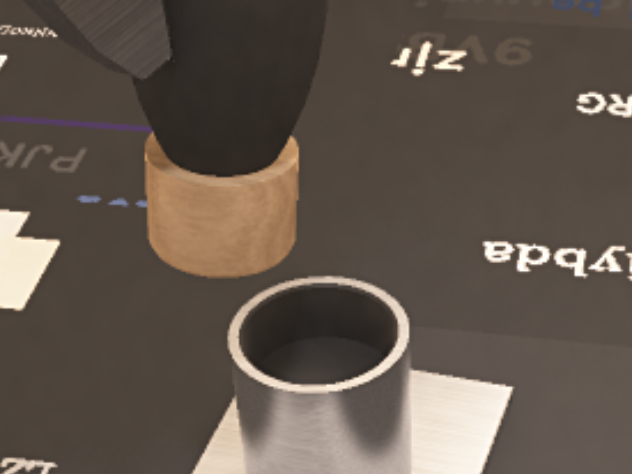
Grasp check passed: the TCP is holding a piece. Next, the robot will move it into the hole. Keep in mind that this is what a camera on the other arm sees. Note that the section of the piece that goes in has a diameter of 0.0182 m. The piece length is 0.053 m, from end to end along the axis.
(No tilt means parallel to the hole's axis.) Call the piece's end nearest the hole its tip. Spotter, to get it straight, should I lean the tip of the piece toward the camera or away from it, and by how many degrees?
Away from the camera, 4°

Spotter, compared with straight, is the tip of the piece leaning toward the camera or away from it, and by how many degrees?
Toward the camera, 4°

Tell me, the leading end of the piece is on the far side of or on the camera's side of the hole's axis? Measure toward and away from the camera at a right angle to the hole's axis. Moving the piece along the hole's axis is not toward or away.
camera's side

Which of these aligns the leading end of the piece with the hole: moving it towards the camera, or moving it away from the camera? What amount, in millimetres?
away, 3.4 mm

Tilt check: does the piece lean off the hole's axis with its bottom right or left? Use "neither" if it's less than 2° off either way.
left
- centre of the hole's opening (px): (318, 332)
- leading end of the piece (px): (221, 239)
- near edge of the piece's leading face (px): (224, 277)
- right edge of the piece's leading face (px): (291, 239)
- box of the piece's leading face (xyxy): [151, 204, 291, 277]
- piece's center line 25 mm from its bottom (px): (222, 44)
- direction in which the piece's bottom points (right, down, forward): [-0.05, 0.74, 0.67]
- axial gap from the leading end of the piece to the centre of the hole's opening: 18.7 mm
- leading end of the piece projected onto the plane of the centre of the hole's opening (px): (237, 356)
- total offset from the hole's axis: 11.7 mm
